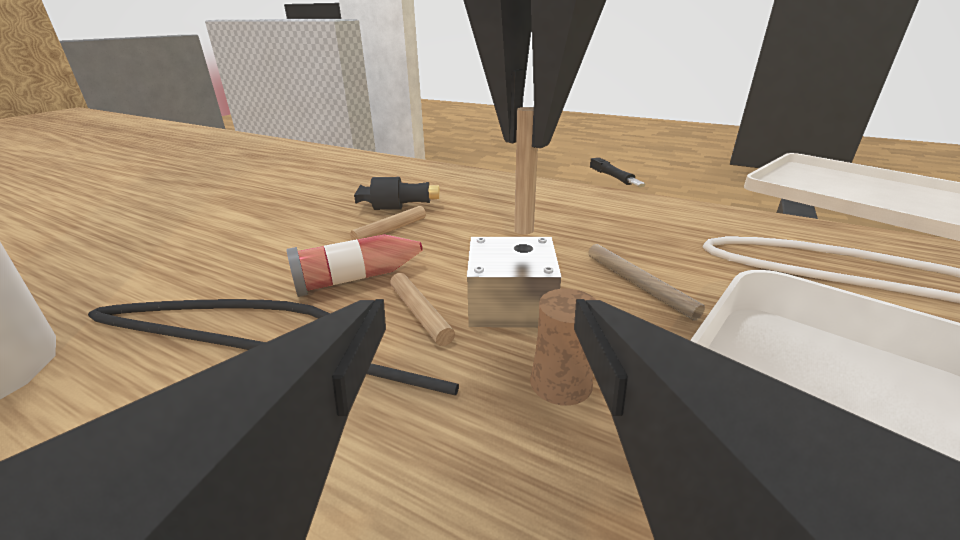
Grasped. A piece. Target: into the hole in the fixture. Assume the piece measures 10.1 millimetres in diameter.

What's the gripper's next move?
It's lined up and straight, so slide it straight in.
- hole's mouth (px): (523, 248)
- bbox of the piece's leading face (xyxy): [514, 226, 533, 234]
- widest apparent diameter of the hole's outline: 20 px
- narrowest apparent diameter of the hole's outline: 9 px
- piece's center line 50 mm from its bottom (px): (527, 131)
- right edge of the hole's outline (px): (533, 248)
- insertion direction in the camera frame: [0.01, 0.86, 0.50]
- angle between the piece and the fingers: 1°
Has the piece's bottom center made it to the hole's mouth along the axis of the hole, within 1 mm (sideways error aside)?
no
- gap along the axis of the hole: 10.6 mm
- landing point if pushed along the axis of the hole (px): (523, 248)
